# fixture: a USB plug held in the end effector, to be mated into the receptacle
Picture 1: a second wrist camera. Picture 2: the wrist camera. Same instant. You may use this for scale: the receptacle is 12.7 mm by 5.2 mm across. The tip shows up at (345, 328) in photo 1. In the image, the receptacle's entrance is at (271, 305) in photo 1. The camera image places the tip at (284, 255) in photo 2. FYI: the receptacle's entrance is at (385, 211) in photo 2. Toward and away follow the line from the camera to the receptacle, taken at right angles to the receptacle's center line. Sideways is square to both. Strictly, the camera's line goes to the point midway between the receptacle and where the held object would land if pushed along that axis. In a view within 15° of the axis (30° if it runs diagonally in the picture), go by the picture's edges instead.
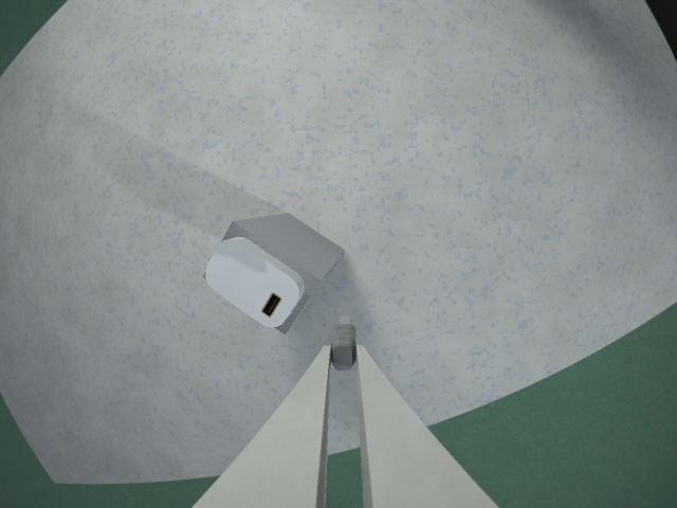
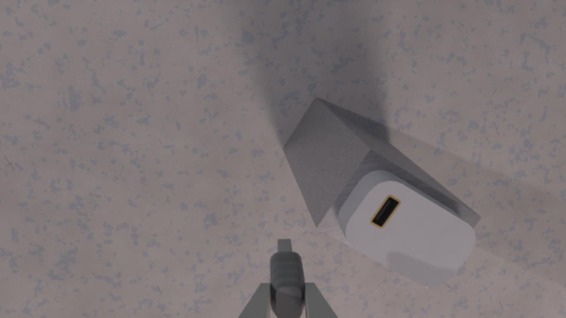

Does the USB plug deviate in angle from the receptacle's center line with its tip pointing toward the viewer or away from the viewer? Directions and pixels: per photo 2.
away
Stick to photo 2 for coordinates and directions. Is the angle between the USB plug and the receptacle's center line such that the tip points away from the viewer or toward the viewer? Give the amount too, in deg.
away, 4°
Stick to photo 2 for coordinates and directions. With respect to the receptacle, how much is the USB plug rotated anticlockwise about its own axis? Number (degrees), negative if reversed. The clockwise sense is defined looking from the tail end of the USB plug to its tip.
33
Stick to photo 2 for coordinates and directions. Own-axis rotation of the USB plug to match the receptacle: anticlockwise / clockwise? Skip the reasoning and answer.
clockwise
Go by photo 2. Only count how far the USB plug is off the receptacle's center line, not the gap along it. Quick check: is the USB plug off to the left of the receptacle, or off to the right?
It's off to the left.
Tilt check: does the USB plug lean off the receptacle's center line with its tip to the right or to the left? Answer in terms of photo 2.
right
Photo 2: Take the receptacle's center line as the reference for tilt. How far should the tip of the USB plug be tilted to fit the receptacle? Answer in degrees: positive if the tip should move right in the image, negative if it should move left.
-3°
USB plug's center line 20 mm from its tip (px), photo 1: (343, 347)
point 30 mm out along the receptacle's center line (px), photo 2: (413, 246)
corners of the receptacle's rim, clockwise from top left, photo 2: (389, 196), (399, 202), (381, 227), (371, 221)
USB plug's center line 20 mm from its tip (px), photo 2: (287, 285)
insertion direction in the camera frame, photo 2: [-0.12, -0.30, 0.95]
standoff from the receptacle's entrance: 30.6 mm
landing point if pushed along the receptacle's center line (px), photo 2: (274, 217)
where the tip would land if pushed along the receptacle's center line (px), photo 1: (352, 308)
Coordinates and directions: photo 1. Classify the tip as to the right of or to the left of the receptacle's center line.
right
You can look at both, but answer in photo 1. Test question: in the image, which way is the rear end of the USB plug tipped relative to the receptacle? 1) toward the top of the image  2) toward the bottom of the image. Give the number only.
2
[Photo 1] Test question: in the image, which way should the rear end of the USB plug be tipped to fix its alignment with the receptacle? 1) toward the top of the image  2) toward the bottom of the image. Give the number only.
1
